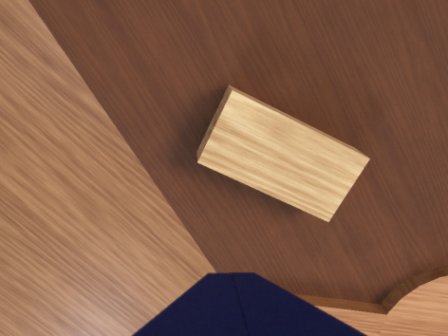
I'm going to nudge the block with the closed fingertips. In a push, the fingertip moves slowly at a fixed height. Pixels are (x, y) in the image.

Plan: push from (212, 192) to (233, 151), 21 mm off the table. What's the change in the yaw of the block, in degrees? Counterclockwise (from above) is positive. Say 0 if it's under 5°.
-20
